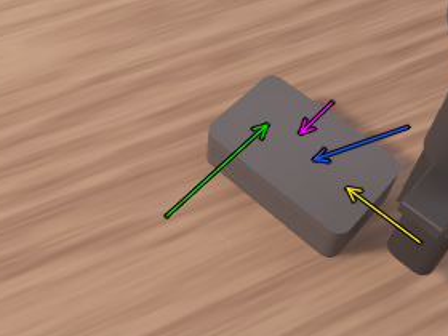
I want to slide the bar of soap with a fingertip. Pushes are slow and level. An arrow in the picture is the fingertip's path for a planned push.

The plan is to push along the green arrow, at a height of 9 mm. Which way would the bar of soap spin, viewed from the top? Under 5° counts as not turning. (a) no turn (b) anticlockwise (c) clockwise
c
